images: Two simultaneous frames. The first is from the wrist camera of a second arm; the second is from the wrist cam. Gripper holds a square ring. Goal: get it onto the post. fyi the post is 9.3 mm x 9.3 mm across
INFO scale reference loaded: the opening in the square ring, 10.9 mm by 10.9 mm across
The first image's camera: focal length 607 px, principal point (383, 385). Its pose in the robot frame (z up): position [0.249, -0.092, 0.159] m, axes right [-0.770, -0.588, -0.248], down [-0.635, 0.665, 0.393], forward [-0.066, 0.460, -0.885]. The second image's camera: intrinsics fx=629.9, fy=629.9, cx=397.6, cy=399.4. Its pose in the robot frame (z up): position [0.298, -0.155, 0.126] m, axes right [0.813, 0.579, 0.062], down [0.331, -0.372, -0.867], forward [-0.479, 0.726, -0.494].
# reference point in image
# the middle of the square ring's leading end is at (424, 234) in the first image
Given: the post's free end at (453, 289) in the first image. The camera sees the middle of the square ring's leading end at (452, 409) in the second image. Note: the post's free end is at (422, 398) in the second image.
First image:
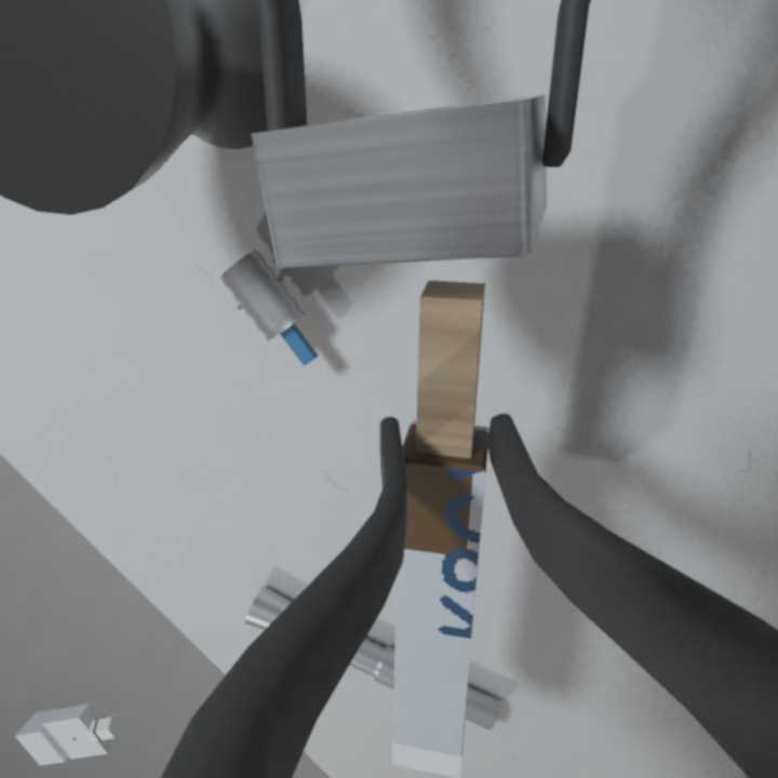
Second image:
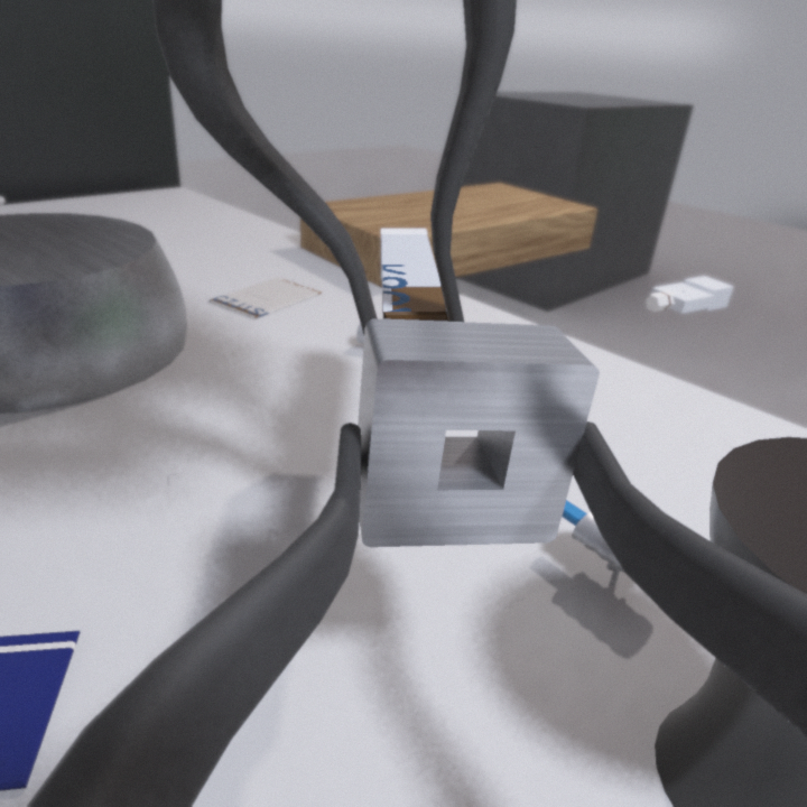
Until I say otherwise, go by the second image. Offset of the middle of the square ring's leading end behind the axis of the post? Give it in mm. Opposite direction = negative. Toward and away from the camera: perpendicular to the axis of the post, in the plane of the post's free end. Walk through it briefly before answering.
The second image: leading end at (452, 409), post at (422, 398)
The first image: leading end at (424, 234), post at (453, 289)
Let g be the gap along the axis, d the offset away from the second image's camera, and s the offset to the right in the second image
s ≈ 5.0 mm
In the second image it looks 2.6 mm out along the axis: 0.47 g + 0.88 d - 0.04 s = 2.6
In the first image it looks 7.9 mm out along the axis: 0.96 g + 0.28 d - 0.03 s = 7.9
Solving: g = 8.8 mm, d = -1.5 mm
=> -1.5
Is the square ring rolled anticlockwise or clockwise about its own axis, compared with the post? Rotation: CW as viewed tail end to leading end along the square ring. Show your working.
Across its leading end, its midline runs from (358, 408) to (540, 411)
Matched to the post, that would run from (358, 415) to (542, 404)
So it's rolled about 5° clockwise
=> clockwise
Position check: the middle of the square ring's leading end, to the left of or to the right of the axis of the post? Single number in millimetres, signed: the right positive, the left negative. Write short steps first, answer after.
Leading end at (452, 409), post at (422, 398)
Gap along the axis ≈ 8.8 mm
Pushed straight on, it lands at (447, 387)
Its miss has a component of 26.0 px to the right
Scale that way ≈ 5.25 px/mm
Offset = 26.0 / 5.25 = 5.0 mm
=> 5.0
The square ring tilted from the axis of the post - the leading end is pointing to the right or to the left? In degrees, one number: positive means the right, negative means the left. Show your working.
Leading end at (452, 409)
10 mm back along its center line: (465, 439)
If it were straight, that would be at (458, 439)
The difference has a component of 7.3 px to the right
At about 6.13 px/mm, that's 7.3 / 6.13 = 1.2 mm
Its tail end leans asin(1.2 / 10) = 7° that way, so its leading end points to the left
=> -7
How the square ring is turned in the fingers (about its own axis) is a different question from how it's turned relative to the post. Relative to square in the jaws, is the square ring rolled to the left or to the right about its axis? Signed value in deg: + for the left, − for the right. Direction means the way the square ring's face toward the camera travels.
-5
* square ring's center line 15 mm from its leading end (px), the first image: (414, 124)
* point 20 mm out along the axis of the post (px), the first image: (461, 152)
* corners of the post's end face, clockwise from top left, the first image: (428, 280), (485, 283), (482, 300), (420, 296)
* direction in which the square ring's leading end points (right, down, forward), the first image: [0.12, 0.90, 0.41]
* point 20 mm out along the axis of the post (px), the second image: (430, 456)
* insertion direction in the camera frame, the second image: [-0.03, -0.47, 0.88]
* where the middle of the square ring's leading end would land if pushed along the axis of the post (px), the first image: (422, 292)
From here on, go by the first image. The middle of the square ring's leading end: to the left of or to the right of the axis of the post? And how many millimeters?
left, 4.8 mm
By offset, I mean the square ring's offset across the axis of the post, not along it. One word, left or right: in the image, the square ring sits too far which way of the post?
left
